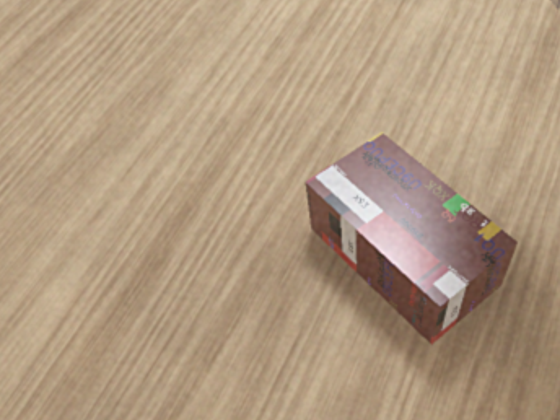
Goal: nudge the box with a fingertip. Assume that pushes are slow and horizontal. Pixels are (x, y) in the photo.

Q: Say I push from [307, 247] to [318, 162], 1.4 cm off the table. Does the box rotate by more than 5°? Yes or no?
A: Yes
